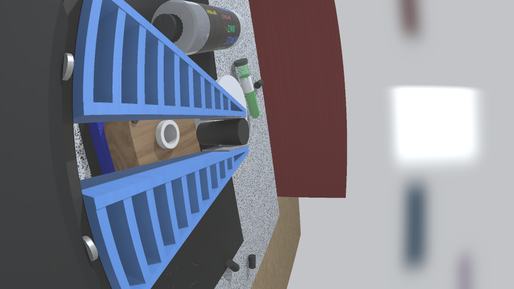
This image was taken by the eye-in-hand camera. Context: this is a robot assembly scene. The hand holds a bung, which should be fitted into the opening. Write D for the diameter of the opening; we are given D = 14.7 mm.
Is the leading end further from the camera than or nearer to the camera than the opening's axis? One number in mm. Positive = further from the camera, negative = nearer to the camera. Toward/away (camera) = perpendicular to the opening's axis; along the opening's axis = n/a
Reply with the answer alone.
-9.8

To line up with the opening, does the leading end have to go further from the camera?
Yes

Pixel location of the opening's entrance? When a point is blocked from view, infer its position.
[170, 134]

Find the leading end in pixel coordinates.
[202, 133]

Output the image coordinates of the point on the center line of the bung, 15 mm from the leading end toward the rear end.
[224, 132]

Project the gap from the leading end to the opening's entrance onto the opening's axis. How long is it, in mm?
34.8 mm

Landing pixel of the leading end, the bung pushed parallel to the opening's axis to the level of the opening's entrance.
[161, 136]

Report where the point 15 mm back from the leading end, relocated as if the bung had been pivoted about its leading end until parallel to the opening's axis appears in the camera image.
[224, 132]
